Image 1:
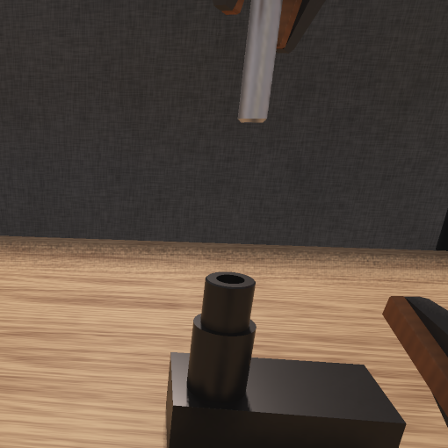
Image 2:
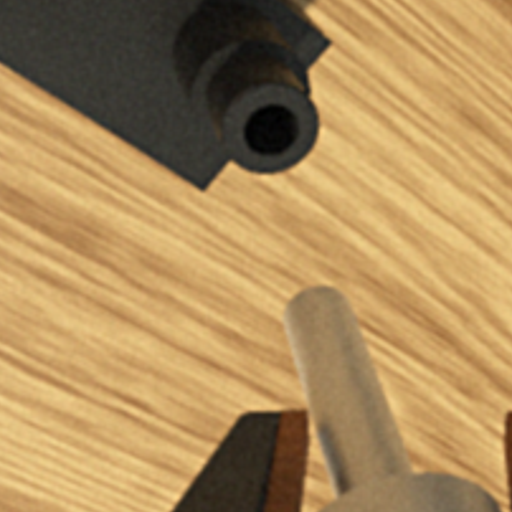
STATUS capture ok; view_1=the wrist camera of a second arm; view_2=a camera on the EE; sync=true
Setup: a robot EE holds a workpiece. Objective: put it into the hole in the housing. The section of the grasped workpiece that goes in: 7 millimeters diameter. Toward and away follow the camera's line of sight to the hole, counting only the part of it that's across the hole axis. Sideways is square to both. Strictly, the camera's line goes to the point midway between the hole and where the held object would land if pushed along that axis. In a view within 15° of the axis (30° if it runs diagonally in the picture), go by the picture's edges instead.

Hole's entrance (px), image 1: (230, 279)
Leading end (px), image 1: (251, 122)
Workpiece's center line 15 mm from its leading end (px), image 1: (260, 55)
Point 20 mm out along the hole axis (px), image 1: (240, 206)
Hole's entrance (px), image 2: (271, 130)
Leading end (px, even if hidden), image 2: (315, 309)
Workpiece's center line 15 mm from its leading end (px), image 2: (347, 403)
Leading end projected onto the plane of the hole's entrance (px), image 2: (241, 156)
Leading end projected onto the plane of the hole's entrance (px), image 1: (231, 273)
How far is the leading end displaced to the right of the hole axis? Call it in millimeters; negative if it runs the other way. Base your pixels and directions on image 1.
0.0
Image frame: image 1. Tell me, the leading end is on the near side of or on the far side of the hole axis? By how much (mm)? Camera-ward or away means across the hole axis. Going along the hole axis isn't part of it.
Far side, 5.2 mm
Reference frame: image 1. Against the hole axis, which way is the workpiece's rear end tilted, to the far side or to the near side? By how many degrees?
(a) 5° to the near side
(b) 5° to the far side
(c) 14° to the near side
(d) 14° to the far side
b
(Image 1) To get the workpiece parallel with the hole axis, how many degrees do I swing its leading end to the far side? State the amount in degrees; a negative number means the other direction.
+5
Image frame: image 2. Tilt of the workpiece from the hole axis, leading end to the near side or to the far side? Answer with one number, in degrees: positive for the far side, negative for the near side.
-2
